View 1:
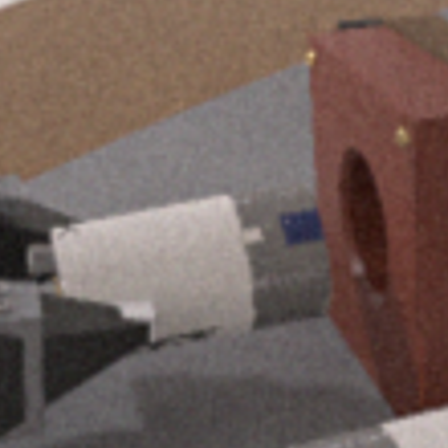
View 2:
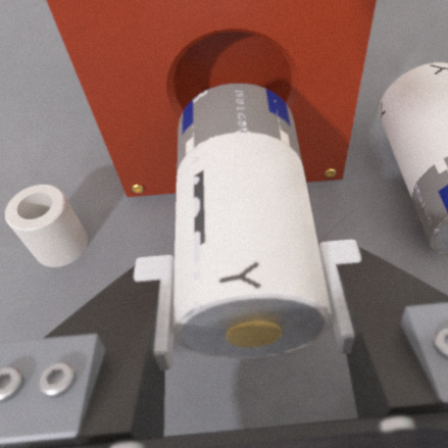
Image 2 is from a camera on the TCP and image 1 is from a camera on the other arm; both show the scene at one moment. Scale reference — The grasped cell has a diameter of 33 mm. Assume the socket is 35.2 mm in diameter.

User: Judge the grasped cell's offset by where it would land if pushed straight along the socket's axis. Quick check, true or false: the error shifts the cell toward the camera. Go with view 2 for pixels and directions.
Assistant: False
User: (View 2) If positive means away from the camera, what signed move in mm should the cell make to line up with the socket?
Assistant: -3.9 mm
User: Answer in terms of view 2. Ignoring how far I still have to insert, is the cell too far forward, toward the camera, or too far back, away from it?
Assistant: It's too far back.
